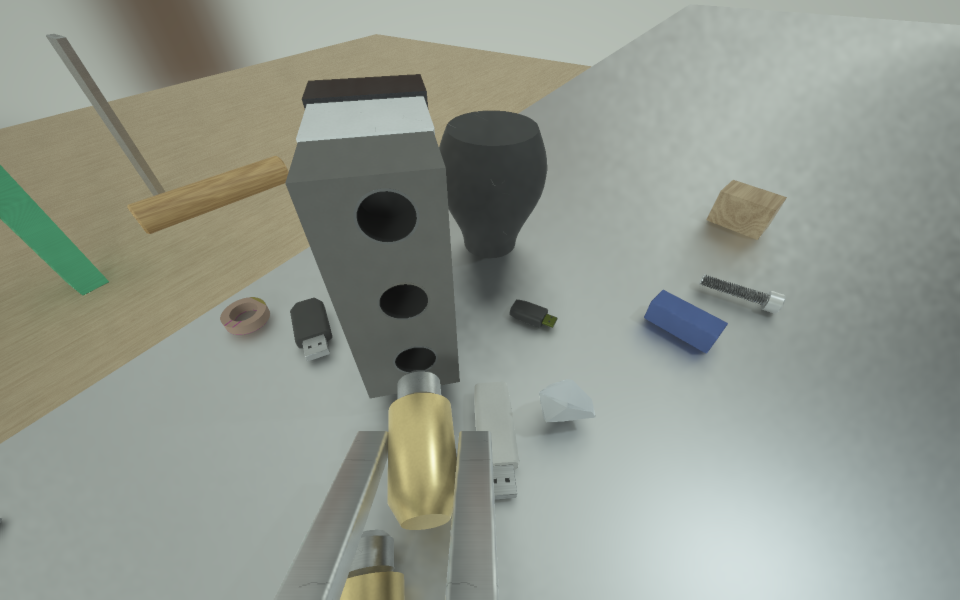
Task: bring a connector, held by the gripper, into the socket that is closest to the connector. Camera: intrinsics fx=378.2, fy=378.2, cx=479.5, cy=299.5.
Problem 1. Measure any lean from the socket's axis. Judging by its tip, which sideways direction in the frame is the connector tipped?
Right

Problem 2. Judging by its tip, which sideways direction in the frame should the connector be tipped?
Left

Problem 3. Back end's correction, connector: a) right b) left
a
